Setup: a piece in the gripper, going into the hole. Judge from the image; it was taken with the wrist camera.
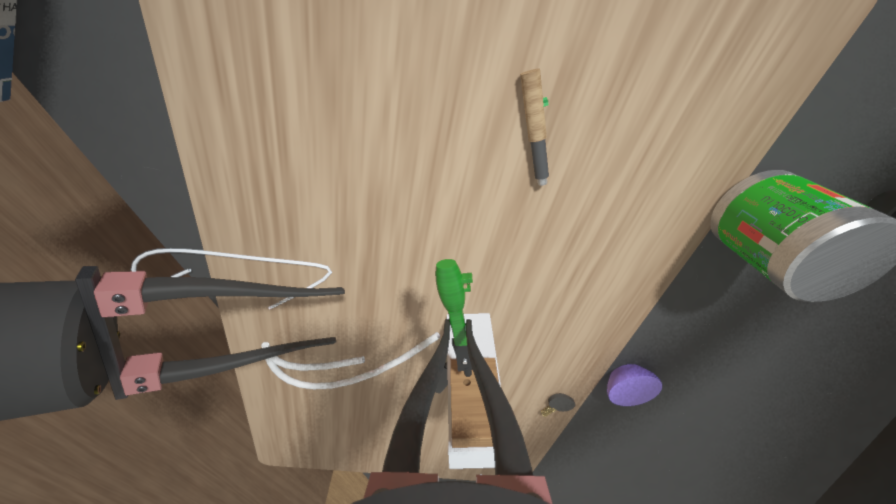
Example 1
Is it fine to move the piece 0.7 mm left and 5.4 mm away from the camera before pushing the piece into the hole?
No. Swing the piece's tail end 7.1° right, pivoting on its tip. Then make that move, and guide it straight in.
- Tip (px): [468, 373]
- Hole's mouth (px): [467, 382]
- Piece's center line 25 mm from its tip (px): [463, 348]
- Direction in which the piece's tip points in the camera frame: [0.15, 0.81, 0.57]
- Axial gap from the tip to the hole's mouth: 17.0 mm
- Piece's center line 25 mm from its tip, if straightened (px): [468, 347]
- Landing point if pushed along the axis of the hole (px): [468, 389]
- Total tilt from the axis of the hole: 7.2°
